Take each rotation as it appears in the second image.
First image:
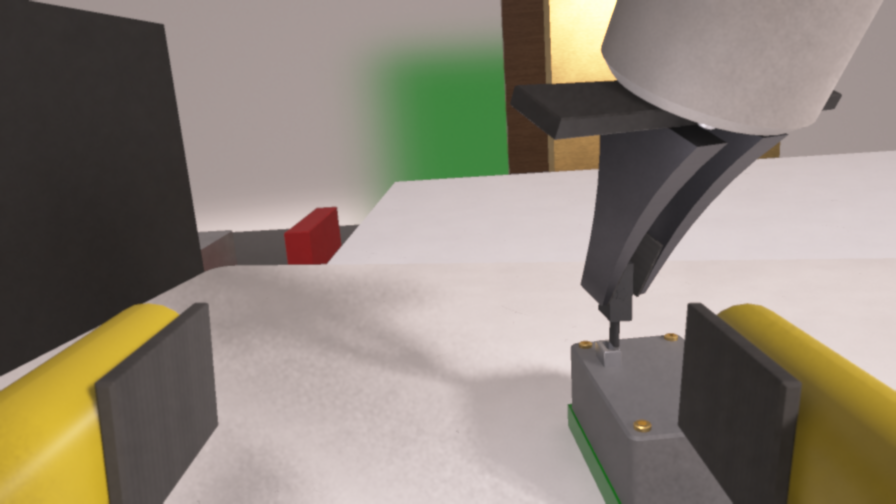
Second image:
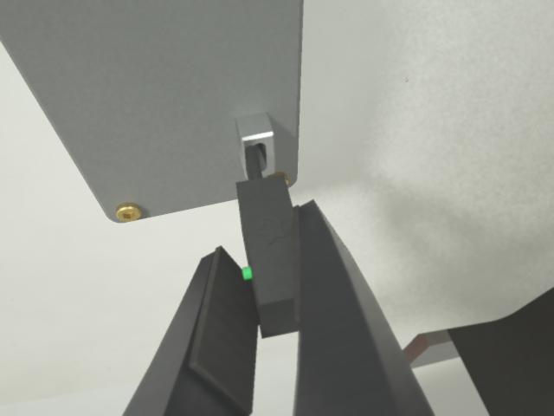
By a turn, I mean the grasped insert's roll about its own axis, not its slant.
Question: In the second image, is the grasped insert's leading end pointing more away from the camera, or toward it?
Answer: Away

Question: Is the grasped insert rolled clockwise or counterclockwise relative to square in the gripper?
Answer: Clockwise
